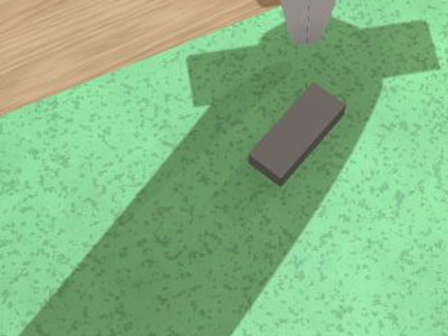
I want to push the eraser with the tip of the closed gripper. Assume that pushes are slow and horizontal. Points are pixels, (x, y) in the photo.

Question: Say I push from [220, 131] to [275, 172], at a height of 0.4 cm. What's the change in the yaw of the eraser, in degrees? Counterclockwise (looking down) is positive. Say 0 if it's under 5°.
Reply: 34
